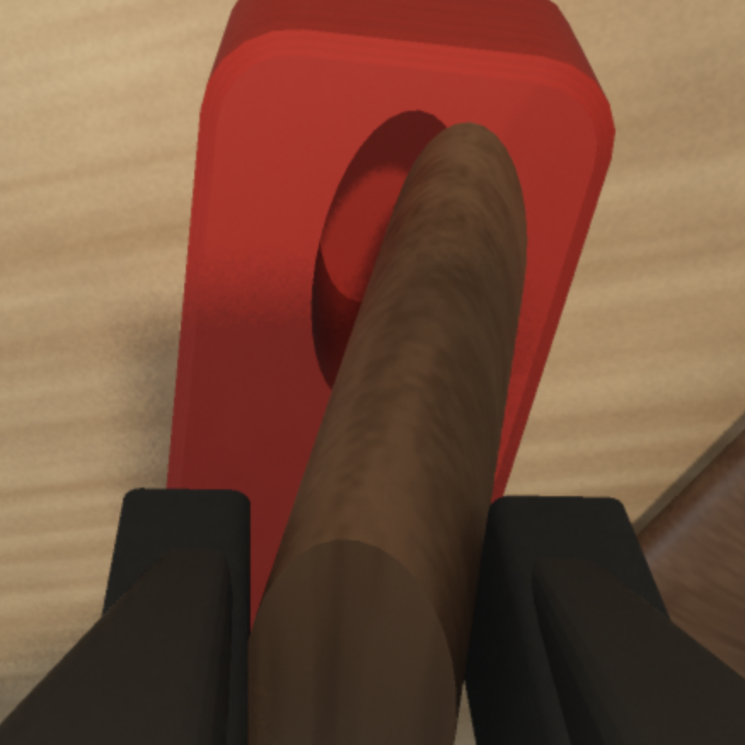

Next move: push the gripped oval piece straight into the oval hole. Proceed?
Not yet. Tilt the gripped oval piece's rear end 11° to the right and 3° toward the viewer, pivoting on its tip. Turn it 6° clockwise, as seen from its rear end. Shift the gripped oval piece 5.8 mm to the left and 1.4 mm away from the viewer. Then push it straight in.
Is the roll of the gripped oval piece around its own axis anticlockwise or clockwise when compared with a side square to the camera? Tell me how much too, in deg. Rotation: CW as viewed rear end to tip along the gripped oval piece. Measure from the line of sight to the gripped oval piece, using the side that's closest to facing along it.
anticlockwise, 6°
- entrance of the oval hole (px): (385, 271)
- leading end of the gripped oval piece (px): (451, 283)
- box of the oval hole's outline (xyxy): [311, 112, 466, 405]
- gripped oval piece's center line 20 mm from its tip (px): (417, 423)
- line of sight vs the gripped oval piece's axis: 33°
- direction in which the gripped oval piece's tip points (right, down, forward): [0.32, -0.62, 0.72]
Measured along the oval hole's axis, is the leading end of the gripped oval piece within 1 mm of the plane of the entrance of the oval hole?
no
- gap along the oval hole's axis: 6.2 mm
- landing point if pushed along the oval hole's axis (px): (447, 251)
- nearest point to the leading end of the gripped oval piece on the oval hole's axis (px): (386, 303)
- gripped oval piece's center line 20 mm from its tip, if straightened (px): (467, 411)
